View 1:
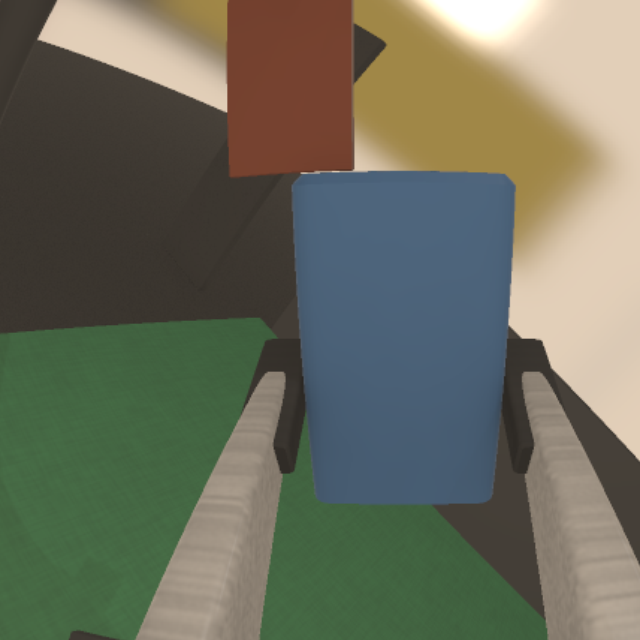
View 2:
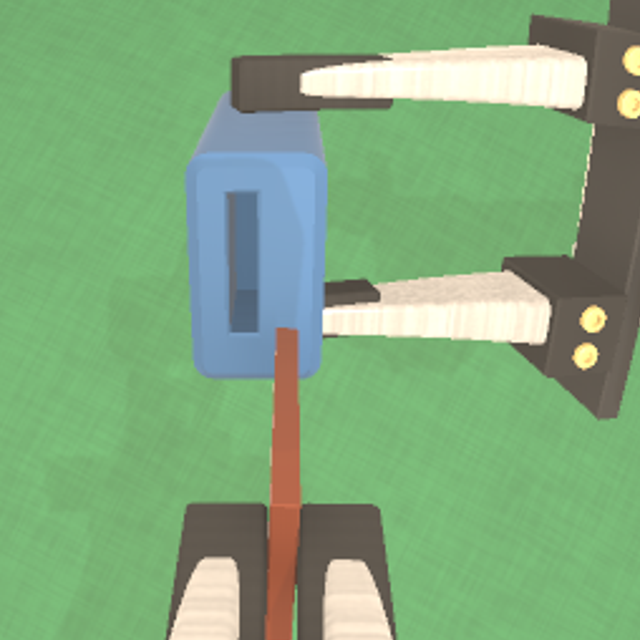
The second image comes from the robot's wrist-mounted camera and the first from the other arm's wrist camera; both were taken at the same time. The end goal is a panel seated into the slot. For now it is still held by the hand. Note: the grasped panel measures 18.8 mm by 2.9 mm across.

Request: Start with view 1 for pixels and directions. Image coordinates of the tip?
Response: [291, 173]
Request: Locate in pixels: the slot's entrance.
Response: [412, 171]
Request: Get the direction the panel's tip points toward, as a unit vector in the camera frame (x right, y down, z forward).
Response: [0.00, 0.92, 0.40]
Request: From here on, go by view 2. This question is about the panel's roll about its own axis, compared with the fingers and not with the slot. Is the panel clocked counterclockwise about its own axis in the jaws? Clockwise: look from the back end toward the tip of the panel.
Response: No
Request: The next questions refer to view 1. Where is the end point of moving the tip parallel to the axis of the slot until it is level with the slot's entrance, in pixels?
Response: [291, 174]
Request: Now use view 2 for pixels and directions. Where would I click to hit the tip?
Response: [284, 388]
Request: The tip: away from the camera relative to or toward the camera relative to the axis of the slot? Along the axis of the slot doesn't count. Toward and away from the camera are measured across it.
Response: Away
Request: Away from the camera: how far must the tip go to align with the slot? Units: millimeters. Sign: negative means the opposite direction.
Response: -18
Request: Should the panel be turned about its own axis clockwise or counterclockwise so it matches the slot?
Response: Counterclockwise
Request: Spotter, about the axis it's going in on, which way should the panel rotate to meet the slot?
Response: Counterclockwise
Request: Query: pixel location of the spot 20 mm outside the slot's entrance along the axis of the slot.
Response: [233, 329]
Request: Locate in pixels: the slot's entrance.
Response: [243, 266]
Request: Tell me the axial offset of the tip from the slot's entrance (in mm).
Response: 0
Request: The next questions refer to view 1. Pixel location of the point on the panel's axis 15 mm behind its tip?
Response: [289, 76]
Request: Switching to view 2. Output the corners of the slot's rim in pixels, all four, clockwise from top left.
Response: [227, 194], [257, 194], [257, 333], [229, 333]
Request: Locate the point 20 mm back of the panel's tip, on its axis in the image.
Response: [283, 468]
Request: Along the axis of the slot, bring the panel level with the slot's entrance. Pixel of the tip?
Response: [284, 387]
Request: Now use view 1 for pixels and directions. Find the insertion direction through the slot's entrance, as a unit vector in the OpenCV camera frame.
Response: [0.00, 0.92, 0.40]
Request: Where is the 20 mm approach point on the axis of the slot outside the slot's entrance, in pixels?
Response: [412, 49]
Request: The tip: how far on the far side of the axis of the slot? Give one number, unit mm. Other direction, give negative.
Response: -4
